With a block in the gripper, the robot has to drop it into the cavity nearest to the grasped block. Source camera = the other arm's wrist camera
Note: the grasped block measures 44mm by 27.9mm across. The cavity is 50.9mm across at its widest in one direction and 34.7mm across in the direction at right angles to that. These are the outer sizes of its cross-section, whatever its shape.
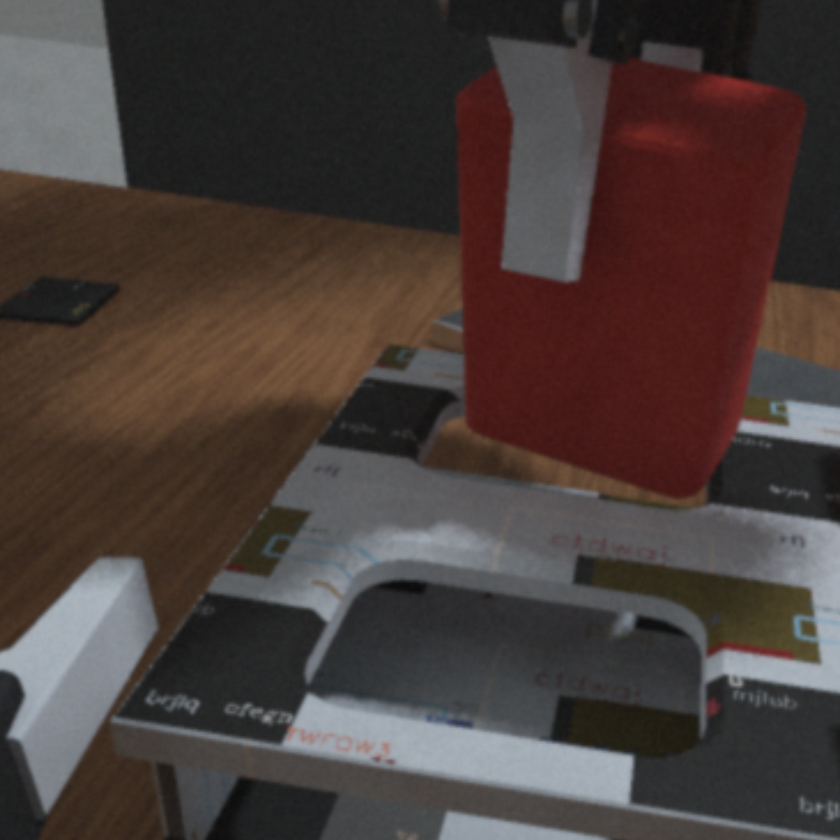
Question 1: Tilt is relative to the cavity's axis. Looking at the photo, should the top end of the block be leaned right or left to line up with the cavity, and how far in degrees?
Right, 2°
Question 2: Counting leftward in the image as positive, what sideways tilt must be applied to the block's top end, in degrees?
-2°
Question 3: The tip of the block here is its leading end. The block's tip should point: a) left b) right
a
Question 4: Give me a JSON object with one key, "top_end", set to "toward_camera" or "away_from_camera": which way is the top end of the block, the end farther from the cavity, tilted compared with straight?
{"top_end": "toward_camera"}
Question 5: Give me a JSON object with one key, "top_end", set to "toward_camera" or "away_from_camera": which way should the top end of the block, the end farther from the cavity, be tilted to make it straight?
{"top_end": "away_from_camera"}
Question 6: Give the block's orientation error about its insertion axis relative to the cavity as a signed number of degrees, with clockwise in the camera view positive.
17°
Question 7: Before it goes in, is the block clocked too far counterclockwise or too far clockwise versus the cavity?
clockwise
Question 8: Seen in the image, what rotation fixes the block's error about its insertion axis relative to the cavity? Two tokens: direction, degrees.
anticlockwise 17
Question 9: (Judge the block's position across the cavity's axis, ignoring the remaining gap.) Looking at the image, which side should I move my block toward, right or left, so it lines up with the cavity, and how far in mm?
Left, 5.4 mm
